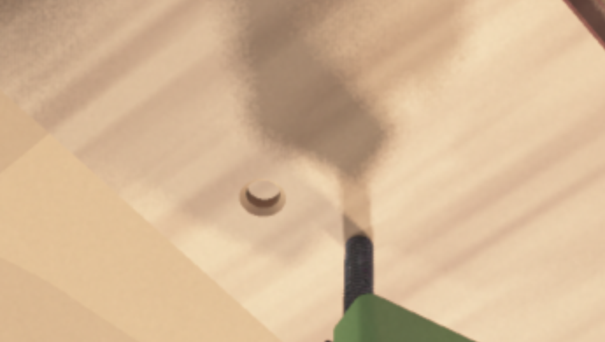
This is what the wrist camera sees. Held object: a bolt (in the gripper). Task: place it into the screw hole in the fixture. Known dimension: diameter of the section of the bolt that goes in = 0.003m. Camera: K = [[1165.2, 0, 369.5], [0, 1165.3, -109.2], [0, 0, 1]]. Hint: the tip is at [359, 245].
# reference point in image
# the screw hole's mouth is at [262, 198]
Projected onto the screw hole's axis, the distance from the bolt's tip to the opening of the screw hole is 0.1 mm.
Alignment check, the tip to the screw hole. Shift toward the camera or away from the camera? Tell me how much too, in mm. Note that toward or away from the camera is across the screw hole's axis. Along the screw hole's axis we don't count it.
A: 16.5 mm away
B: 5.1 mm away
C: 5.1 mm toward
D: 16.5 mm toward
C
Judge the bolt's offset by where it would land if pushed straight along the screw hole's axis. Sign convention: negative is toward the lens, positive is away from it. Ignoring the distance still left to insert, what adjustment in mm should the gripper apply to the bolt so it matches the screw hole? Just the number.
-5.1
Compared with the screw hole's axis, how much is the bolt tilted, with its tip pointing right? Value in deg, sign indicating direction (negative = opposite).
0
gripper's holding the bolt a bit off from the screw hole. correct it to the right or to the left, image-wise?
to the left
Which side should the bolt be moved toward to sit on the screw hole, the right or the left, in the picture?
left
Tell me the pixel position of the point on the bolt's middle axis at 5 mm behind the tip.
[358, 281]
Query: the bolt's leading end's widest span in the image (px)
30
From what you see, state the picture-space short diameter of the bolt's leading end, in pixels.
24
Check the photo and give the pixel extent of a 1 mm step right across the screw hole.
10.3
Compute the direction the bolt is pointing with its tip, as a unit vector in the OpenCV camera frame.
[0.00, -0.41, 0.91]
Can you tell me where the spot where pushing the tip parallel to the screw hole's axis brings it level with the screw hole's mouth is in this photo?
[359, 244]
